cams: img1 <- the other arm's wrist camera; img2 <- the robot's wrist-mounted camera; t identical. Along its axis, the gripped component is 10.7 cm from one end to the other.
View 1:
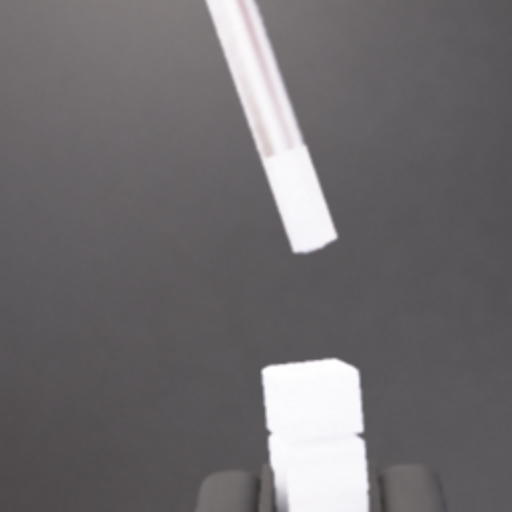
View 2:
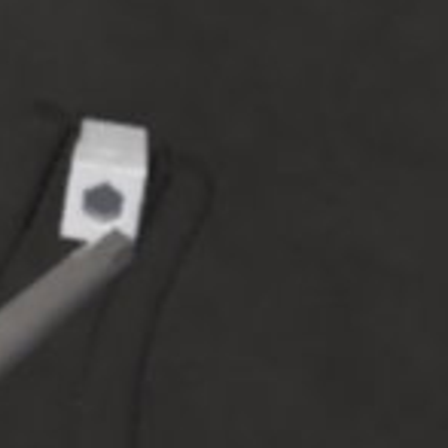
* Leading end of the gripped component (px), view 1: (316, 247)
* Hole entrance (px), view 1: (308, 367)
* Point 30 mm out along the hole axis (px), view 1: (282, 71)
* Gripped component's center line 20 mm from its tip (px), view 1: (250, 56)
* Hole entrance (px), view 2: (103, 205)
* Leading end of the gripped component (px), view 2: (115, 247)
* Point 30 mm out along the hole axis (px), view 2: (100, 280)
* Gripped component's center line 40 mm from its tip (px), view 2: (2, 340)
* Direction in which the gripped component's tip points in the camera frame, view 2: [0.42, -0.20, 0.89]
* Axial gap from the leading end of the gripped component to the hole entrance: 12 mm
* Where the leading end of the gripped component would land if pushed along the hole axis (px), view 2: (116, 218)
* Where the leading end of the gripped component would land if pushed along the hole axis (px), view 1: (326, 367)
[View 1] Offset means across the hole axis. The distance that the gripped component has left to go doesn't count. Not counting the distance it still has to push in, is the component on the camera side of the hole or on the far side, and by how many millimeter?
On the camera side, 1 mm.
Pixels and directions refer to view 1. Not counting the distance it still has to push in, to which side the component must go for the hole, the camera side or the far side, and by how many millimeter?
To the far side, 1 mm.
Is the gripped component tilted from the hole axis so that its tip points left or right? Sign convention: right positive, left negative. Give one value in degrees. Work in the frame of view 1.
14.1
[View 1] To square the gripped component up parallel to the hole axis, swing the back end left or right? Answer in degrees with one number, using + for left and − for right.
-14.1
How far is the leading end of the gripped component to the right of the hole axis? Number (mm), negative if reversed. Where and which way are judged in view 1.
2
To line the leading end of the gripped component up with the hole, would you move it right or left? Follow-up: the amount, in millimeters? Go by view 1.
Left, 2 mm
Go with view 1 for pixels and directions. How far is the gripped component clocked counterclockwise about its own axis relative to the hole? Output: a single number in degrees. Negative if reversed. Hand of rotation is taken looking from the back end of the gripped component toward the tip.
9.5
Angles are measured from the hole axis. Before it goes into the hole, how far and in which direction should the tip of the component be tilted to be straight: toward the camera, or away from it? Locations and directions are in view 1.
2.3° toward the camera
